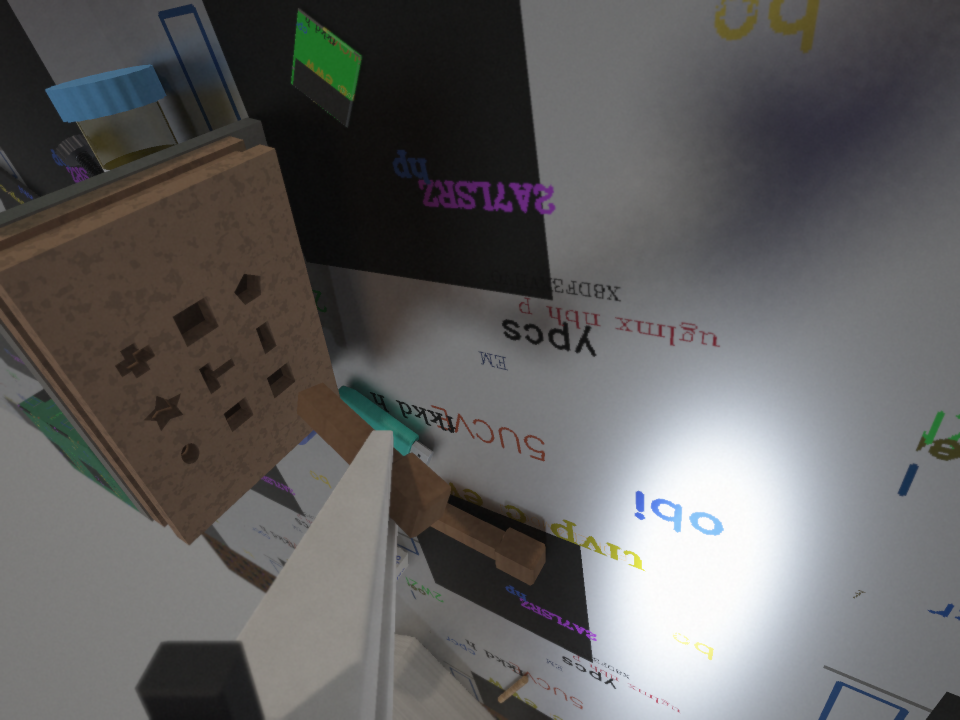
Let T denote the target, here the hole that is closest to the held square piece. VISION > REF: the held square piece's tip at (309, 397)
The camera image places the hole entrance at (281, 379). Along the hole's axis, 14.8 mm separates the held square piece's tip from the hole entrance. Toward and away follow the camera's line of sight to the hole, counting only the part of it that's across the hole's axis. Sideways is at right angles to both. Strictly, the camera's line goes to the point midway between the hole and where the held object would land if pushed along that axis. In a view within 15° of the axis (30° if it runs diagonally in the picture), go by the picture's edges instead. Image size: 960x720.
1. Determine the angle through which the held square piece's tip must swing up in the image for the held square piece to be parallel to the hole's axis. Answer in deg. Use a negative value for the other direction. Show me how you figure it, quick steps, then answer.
Tip at (309, 397)
50 mm back along its center line: (409, 492)
If it were straight, that would be at (430, 458)
The difference has a component of 39.5 px down in the image
At about 3.4 px/mm, that's 39.5 / 3.4 = 11.6 mm
Its tail end leans asin(11.6 / 50) = 13° that way, so its tip points up in the image
=> -13

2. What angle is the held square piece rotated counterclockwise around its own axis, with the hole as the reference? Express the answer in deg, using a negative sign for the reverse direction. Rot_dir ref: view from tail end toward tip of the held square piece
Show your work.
Across its tip, its midline runs from (297, 402) to (321, 392)
Matched to the hole, that would run from (297, 405) to (321, 390)
So it's rolled about 14° clockwise
=> -14

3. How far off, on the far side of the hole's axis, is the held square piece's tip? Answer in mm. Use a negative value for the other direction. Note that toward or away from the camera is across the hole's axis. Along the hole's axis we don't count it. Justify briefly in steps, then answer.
Tip at (309, 397), hole at (281, 379)
Gap along the axis ≈ 14.8 mm
Pushed straight in, it lands at (278, 382)
Its miss has a component of 1.4 px towards the camera
Scale that way ≈ 1.92 px/mm
Offset = 1.4 / 1.92 = 0.7 mm
=> -0.7

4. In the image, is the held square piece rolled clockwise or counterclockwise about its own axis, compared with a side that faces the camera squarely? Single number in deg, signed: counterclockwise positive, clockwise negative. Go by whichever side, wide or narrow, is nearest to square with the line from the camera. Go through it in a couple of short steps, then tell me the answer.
Across its tip, its midline runs from (297, 402) to (321, 392)
Square to the camera, that would run from (299, 407) to (320, 387)
So it's rolled about 35° clockwise
=> -35

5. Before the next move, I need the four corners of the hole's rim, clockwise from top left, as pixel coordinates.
(266, 378), (288, 361), (295, 381), (274, 398)

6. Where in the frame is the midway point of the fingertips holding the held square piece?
(386, 461)

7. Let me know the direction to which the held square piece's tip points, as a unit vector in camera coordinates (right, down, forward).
[-0.73, -0.54, 0.42]

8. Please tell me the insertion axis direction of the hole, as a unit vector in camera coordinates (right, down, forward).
[-0.85, -0.34, 0.39]

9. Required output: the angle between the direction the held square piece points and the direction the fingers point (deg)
52 degrees

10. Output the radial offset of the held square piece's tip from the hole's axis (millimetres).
1.3 mm
